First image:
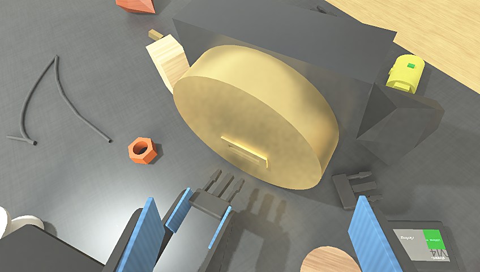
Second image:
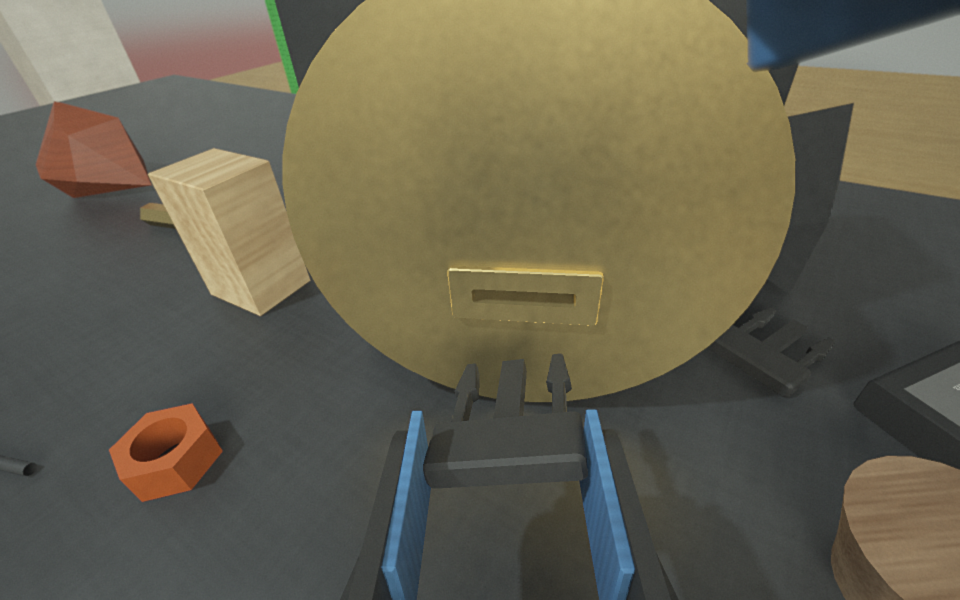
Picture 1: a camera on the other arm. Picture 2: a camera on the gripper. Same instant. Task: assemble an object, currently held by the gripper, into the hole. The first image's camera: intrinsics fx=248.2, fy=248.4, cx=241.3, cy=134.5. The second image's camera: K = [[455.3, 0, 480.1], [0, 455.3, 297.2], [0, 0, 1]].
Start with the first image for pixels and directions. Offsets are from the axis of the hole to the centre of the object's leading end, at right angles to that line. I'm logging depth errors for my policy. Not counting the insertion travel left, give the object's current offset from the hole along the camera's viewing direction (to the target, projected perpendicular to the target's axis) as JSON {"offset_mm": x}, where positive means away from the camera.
{"offset_mm": 7.8}

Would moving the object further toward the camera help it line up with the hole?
Yes

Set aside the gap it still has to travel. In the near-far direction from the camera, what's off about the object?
It's too far from the camera.

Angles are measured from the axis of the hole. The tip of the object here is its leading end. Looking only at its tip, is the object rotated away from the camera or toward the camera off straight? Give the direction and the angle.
Away from the camera, 11°

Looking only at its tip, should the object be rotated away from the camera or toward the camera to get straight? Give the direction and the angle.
Toward the camera, 11°

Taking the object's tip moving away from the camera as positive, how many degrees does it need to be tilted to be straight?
-11°

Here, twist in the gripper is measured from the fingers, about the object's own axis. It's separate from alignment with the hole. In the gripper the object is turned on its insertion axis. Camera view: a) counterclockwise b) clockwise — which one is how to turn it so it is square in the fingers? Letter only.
b

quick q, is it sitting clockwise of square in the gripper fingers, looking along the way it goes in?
no

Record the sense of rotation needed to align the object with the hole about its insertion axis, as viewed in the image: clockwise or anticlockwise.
clockwise

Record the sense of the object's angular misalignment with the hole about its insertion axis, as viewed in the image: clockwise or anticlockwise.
anticlockwise

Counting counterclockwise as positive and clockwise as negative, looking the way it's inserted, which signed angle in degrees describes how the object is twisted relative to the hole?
12°

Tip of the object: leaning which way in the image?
Right

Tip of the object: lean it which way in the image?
Left
